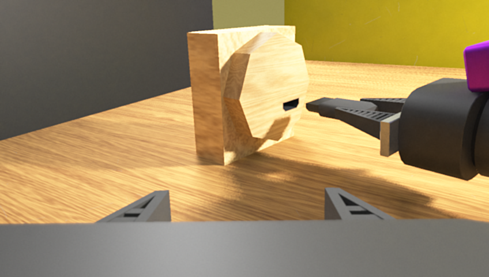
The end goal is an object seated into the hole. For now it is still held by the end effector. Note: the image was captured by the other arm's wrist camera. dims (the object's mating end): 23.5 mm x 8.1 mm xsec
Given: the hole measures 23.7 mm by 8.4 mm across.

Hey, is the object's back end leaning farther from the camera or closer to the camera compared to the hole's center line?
closer
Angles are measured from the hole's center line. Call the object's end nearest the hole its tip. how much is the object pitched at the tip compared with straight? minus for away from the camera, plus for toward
-8°
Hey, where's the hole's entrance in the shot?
(291, 104)
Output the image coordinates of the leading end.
(314, 104)
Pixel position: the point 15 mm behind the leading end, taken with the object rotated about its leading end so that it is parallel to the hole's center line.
(330, 107)
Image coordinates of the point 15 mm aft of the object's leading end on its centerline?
(329, 106)
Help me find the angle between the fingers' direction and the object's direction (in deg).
0°
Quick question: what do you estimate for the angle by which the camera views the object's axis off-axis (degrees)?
50°
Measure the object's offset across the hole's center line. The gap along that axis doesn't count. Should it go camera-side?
Yes.
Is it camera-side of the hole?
No.
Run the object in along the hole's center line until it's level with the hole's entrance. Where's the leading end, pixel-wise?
(293, 100)
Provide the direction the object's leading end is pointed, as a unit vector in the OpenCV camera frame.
[-0.63, -0.18, 0.75]
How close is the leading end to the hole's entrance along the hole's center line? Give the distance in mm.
22.0 mm
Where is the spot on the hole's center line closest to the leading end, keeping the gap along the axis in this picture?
(312, 108)
